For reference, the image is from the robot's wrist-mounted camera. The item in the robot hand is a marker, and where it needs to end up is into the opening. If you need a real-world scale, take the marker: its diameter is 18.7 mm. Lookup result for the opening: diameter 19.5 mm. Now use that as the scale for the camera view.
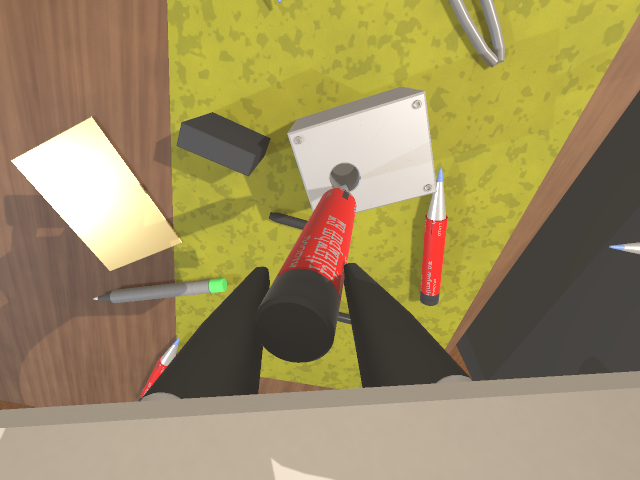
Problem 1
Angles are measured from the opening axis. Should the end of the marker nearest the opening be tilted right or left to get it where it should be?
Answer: left
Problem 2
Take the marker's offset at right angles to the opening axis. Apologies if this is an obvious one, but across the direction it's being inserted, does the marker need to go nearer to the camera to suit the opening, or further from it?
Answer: nearer
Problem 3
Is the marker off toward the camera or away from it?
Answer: away
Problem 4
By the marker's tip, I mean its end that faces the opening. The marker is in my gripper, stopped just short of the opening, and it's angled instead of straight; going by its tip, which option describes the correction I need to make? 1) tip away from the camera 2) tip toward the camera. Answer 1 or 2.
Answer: 2
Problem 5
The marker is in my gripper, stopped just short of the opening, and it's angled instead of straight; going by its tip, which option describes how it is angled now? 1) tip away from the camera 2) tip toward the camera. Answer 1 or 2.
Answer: 1
